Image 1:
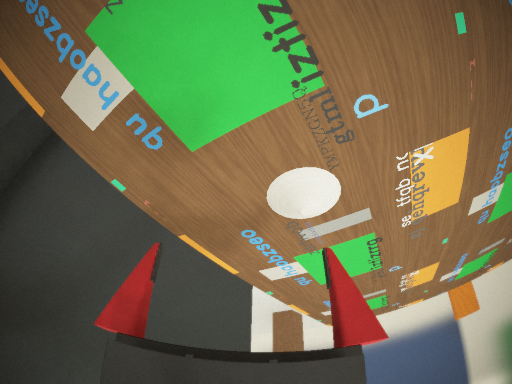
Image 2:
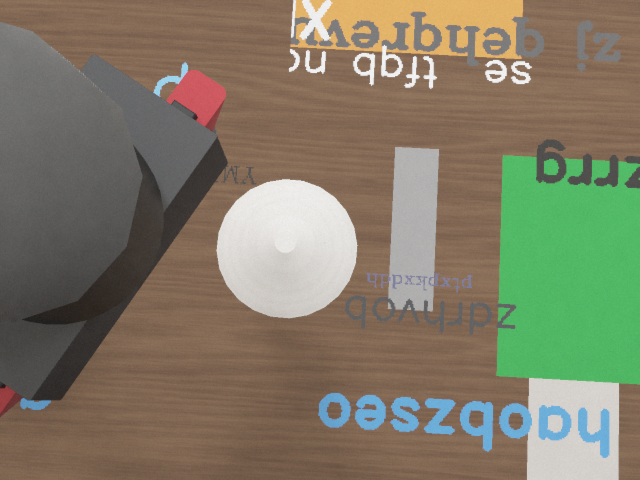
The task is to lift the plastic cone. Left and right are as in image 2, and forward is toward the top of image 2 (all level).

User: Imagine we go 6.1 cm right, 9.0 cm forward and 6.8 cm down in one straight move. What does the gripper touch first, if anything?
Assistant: Nothing
